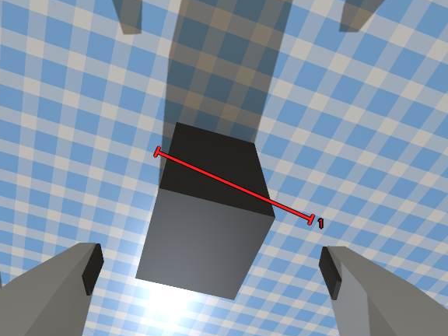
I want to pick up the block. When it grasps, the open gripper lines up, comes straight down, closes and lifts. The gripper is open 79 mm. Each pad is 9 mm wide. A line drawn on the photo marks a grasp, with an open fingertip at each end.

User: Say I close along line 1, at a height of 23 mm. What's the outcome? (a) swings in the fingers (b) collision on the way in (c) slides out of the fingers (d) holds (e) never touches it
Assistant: d
